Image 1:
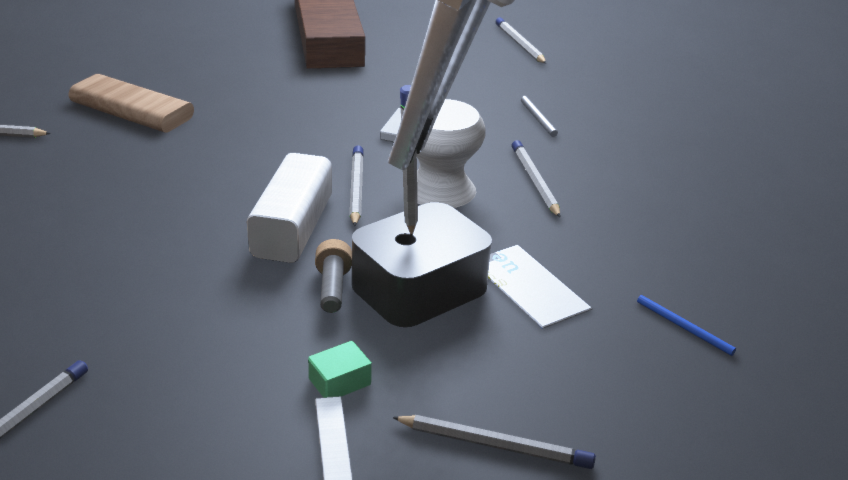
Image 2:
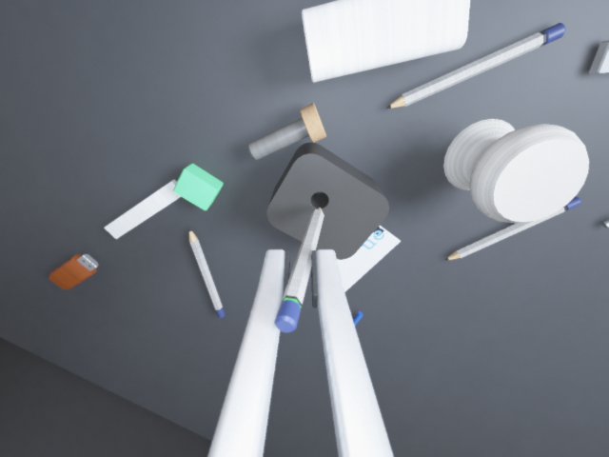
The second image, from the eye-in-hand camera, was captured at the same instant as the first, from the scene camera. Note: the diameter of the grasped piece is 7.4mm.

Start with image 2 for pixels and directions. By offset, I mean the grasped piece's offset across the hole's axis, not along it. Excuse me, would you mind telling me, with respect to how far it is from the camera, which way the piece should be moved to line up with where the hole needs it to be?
Nearer the camera

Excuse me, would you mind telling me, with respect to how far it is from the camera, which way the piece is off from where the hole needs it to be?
Too far from the camera

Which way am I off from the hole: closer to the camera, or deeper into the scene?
Deeper into the scene.

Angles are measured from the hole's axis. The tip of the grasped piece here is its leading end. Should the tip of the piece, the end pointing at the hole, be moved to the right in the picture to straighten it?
No
